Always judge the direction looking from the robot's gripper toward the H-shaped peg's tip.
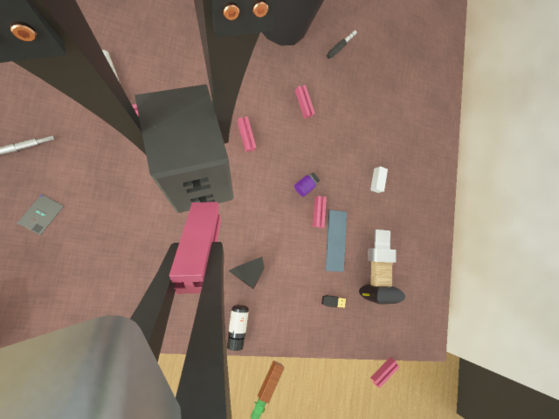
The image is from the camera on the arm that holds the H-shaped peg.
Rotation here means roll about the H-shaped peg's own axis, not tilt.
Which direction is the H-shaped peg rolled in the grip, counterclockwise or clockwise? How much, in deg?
0°
